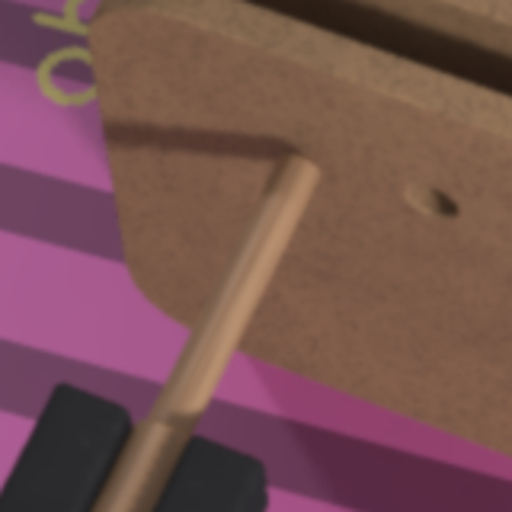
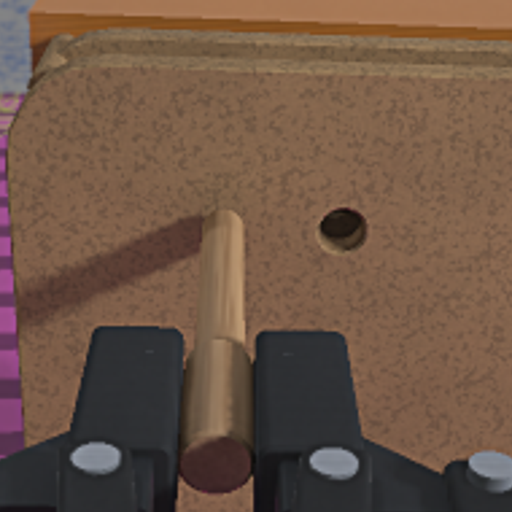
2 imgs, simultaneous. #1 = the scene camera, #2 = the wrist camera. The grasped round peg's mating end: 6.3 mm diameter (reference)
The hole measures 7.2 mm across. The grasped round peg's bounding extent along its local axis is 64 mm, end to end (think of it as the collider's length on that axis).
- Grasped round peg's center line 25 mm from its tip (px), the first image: (226, 314)
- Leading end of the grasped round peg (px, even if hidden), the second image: (223, 225)
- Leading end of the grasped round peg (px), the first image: (302, 161)
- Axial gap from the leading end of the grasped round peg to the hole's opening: 1.7 mm
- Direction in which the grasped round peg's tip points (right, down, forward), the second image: [-0.02, -0.46, 0.89]
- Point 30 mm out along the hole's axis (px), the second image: (359, 321)
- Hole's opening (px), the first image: (431, 202)
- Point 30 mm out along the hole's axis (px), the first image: (343, 388)

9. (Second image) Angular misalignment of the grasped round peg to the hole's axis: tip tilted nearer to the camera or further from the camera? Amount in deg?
0 deg
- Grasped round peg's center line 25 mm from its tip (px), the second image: (220, 298)
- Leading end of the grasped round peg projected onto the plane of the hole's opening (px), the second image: (223, 221)
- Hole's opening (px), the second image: (342, 231)
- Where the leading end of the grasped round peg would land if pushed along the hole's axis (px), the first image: (307, 152)

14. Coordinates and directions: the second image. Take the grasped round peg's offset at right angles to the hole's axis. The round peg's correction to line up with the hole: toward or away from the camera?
Away
